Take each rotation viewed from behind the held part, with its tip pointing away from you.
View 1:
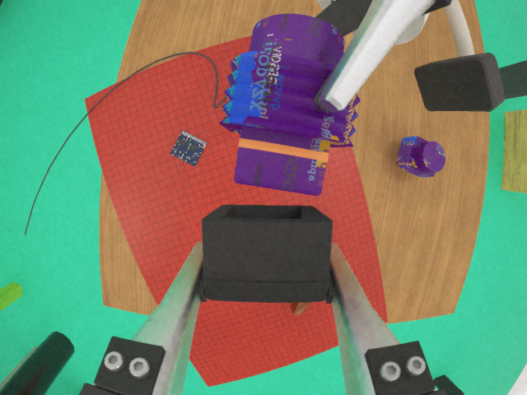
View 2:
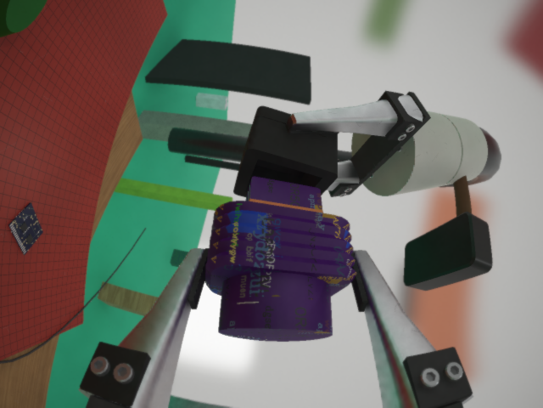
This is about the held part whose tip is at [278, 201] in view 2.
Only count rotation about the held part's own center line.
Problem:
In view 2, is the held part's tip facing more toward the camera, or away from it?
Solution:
Away
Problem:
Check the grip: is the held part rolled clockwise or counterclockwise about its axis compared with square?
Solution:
Clockwise
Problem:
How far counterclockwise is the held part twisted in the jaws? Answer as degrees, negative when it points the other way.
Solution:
-15
